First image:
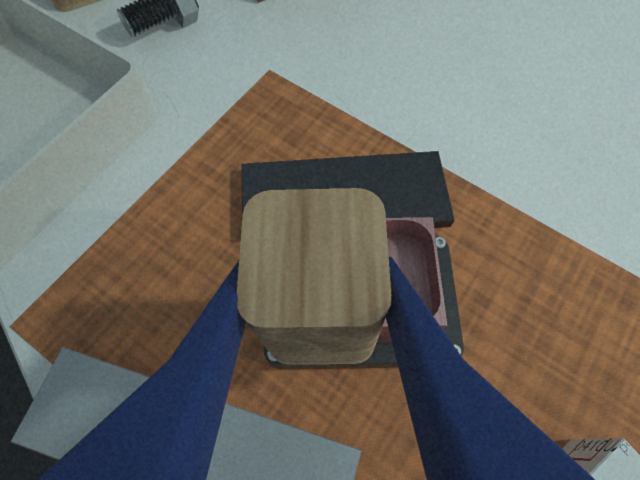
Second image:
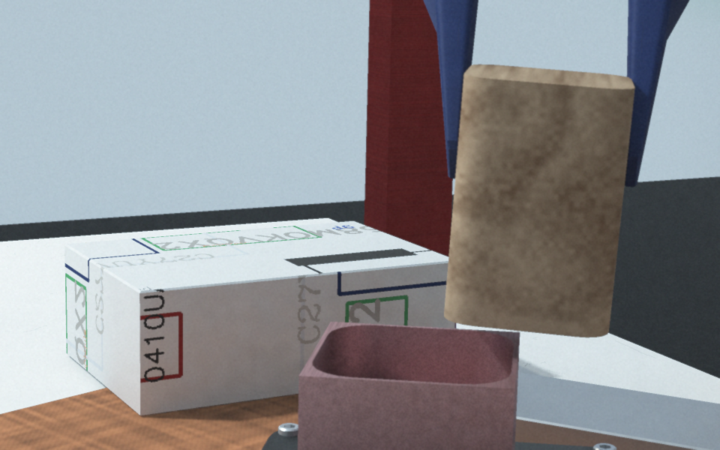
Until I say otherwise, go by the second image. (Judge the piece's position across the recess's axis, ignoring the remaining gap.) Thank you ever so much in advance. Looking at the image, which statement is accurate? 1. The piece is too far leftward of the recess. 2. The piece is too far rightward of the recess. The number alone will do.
2
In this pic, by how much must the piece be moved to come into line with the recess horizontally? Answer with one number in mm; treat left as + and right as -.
+28.7 mm
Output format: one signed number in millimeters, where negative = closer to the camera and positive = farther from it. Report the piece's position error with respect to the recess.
19.9
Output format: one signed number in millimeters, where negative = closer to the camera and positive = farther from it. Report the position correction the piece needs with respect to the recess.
-19.9
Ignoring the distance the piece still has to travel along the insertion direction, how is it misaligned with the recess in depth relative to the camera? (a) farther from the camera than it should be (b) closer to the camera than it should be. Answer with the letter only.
a
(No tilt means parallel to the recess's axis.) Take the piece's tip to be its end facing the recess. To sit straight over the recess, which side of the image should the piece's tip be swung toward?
Right
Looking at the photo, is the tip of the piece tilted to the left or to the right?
To the left.
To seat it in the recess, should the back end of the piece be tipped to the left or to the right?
left
